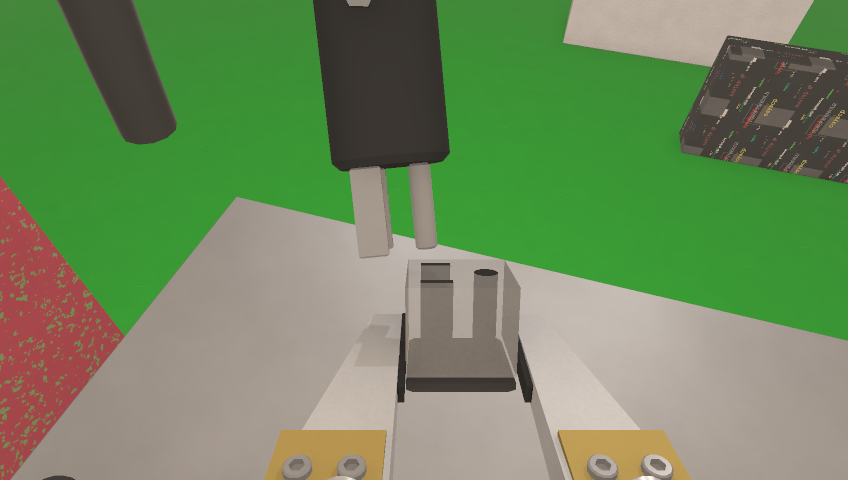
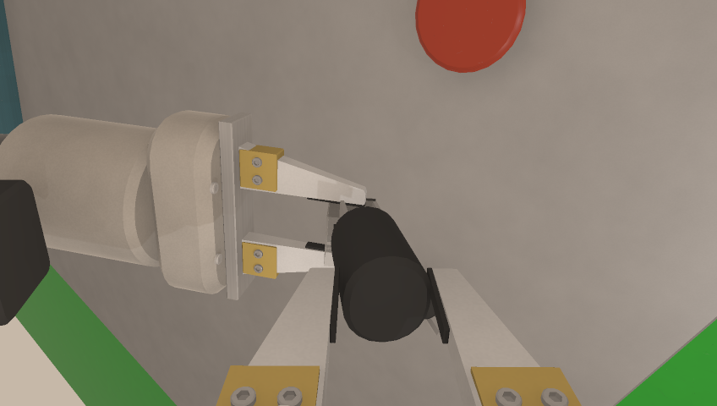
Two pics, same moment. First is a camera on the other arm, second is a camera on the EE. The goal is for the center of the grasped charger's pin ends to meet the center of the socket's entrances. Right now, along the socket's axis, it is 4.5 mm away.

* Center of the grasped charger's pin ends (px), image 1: (400, 250)
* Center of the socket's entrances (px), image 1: (459, 272)
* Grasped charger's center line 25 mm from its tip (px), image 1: (388, 136)
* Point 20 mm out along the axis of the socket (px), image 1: (460, 181)
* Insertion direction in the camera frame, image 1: [0.00, 0.97, 0.23]
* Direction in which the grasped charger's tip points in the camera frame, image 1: [0.10, 0.99, 0.10]
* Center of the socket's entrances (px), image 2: (350, 243)
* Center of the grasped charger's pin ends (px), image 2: (356, 220)
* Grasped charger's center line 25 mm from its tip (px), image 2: (366, 247)
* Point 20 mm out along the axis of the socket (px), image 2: (349, 270)
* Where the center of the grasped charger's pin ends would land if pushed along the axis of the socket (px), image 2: (356, 215)
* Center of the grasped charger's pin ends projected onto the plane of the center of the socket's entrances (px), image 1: (400, 270)
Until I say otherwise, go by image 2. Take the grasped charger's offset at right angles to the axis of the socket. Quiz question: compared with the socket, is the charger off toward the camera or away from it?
Toward it
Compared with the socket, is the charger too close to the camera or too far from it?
Too close
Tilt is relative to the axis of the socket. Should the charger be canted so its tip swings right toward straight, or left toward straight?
Right
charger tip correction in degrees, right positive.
8
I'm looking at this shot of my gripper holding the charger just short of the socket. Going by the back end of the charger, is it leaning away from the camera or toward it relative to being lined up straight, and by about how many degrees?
Toward the camera, 5°
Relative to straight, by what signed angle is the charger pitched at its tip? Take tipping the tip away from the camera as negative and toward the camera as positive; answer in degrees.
-5°
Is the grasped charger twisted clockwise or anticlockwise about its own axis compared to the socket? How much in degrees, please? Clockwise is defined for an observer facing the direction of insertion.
0°
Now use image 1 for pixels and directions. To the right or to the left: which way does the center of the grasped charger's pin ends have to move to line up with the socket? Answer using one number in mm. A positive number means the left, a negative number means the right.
-13
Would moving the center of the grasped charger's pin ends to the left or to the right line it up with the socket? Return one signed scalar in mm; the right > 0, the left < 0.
13
